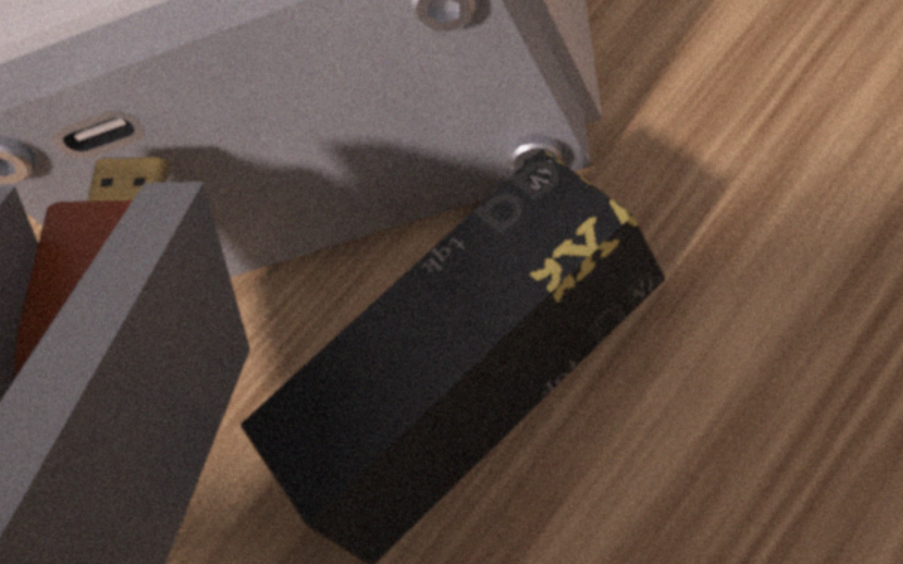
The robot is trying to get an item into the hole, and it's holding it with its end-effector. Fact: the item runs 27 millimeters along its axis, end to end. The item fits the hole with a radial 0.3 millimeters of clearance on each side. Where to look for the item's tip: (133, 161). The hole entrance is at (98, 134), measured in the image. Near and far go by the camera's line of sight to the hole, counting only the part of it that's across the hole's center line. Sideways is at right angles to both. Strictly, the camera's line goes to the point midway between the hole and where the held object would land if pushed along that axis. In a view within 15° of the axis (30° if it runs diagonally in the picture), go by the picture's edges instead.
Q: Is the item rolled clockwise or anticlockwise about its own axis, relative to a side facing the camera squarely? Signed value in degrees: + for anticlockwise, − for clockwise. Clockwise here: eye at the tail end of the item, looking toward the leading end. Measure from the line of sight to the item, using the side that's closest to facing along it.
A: 27.7
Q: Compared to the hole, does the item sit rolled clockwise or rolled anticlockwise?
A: clockwise
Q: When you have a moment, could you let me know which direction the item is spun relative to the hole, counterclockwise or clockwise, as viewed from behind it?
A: Clockwise
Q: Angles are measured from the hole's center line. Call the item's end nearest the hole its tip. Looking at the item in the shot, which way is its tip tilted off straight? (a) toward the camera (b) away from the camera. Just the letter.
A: a
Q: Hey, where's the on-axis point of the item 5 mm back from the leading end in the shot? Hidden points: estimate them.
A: (125, 200)
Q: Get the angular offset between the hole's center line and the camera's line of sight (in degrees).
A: 48.5
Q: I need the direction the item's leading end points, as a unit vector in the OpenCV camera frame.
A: [-0.02, -0.90, 0.44]
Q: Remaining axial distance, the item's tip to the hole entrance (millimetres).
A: 3.9 mm
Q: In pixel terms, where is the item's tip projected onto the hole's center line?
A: (91, 159)
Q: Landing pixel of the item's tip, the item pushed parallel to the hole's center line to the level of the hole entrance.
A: (139, 137)
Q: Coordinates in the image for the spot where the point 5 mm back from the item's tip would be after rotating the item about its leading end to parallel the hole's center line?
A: (124, 194)
